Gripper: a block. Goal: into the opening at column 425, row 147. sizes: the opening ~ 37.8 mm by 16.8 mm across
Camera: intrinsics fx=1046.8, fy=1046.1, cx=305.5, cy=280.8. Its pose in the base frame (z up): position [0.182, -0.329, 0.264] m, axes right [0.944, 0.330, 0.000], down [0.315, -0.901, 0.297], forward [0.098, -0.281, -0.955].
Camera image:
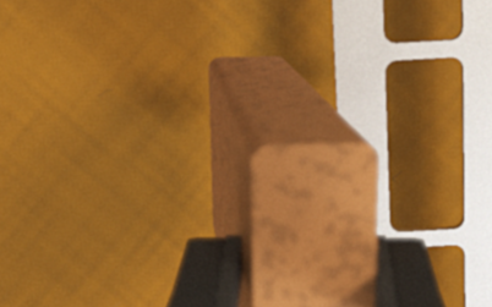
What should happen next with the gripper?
Tilt the block's rear end 8° left, pivoting on its tip. Turn it 3° counterclockwise, as seen from its rear end. Move the block 0.038 m right and 0.002 m down in the image. Then slide it straight in.
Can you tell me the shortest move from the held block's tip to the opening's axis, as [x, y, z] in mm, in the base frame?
[36.1, 10.8, 0.0]
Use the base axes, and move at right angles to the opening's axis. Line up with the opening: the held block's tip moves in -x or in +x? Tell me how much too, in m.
+x, 0.036 m
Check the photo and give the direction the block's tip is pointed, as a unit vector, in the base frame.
[-0.15, -0.02, -0.99]
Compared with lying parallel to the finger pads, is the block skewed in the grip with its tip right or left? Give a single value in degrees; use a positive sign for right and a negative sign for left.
-8
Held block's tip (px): [249, 147]
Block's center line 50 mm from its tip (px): [278, 209]
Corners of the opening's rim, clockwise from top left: [384, 60], [463, 56], [465, 229], [389, 233]
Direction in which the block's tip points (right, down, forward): [-0.15, -0.32, 0.94]
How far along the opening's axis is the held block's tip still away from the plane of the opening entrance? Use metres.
Hard to tell from nearly end-on: probably 0.000 to 0.014 m. A side view would help.
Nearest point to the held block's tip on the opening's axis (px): [431, 155]
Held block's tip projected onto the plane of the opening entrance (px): [251, 138]
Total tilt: 9°
